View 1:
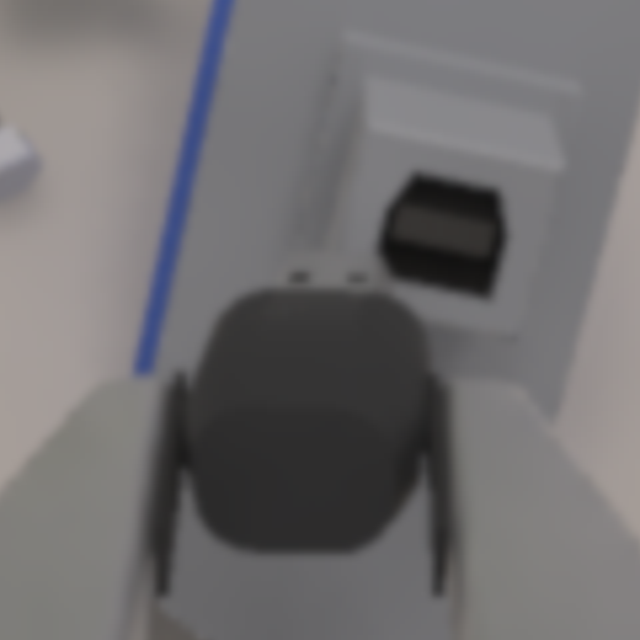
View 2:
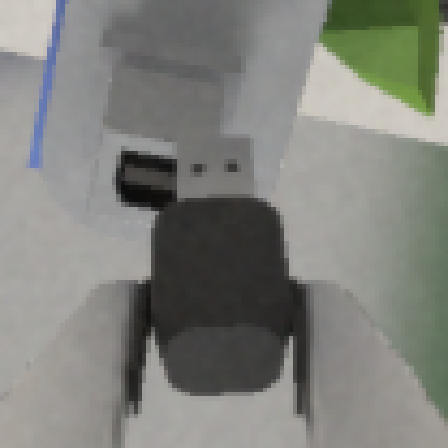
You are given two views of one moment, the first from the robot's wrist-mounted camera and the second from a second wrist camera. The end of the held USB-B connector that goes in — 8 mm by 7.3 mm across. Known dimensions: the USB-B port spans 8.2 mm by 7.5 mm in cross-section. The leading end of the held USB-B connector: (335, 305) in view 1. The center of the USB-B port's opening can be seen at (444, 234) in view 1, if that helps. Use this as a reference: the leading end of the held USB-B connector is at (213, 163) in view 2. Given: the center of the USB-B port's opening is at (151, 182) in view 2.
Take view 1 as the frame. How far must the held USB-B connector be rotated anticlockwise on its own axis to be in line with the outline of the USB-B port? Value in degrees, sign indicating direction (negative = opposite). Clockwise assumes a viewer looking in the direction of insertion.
-12.9

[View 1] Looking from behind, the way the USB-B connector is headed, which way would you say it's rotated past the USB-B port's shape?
Counterclockwise.

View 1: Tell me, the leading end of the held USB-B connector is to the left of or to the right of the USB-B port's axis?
left

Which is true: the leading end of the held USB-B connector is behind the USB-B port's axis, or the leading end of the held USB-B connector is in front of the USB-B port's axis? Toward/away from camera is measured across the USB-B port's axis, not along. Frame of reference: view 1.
behind

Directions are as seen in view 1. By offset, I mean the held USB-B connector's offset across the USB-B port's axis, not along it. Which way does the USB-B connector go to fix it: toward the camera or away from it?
Toward the camera, 4 mm.

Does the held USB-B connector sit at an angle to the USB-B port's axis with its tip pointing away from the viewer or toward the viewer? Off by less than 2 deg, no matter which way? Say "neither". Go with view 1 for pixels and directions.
neither
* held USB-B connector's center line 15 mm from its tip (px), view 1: (316, 386)
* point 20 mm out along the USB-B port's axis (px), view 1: (456, 340)
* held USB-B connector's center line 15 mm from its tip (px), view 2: (218, 254)
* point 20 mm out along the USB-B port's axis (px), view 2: (137, 305)
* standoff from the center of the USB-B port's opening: 2 mm
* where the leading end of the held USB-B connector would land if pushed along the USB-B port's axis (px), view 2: (214, 152)
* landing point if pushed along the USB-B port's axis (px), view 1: (335, 295)
